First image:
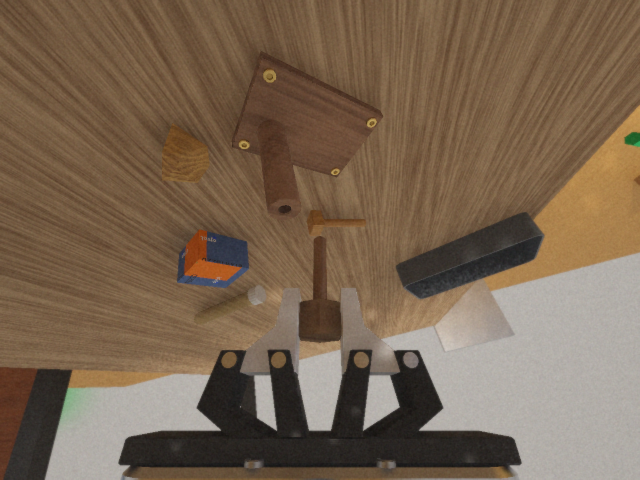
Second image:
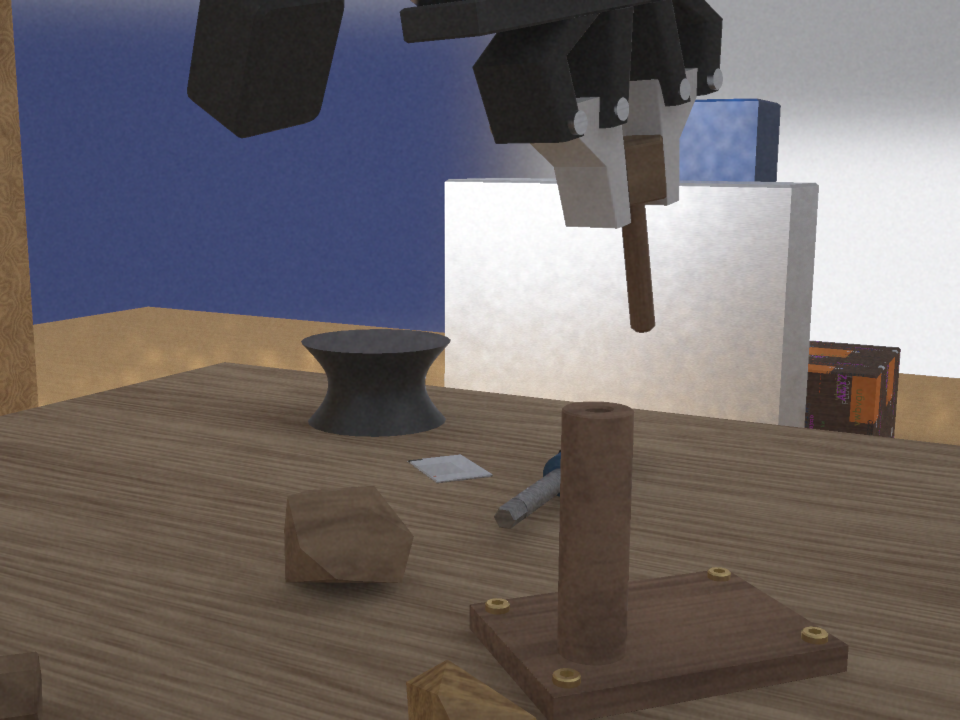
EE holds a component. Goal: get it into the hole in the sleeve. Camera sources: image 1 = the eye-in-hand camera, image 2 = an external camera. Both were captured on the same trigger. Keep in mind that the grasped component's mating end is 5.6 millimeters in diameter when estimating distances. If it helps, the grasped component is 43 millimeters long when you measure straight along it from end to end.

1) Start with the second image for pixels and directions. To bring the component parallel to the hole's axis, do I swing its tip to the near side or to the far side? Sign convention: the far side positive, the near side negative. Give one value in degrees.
-9.6
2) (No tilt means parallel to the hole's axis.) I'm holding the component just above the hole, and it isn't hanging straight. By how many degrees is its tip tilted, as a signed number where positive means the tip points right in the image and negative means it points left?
6.7°
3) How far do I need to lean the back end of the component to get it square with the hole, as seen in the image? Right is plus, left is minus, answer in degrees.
6.7°
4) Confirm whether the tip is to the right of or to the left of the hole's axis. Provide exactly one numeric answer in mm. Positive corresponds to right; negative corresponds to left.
10
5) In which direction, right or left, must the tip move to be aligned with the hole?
Left
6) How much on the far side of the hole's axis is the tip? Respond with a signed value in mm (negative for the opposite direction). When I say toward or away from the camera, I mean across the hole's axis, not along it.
10
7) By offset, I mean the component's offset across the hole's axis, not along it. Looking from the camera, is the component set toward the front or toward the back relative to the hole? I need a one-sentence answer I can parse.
It is set toward the back.
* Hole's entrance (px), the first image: (284, 210)
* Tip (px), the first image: (319, 238)
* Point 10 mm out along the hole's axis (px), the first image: (287, 227)
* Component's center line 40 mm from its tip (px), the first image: (319, 330)
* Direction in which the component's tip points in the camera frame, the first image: [0.00, -0.85, 0.52]
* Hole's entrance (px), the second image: (597, 408)
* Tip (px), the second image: (643, 330)
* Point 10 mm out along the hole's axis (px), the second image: (599, 364)
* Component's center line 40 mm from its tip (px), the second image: (627, 154)
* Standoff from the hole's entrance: 16 mm
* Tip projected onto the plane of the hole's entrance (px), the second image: (640, 401)
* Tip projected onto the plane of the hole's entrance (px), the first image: (313, 209)
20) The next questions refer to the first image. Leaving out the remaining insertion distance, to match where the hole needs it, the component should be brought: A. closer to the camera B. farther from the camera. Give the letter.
A
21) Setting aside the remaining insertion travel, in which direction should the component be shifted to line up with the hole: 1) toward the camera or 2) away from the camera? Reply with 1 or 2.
1
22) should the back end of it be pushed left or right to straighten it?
right
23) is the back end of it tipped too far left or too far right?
left
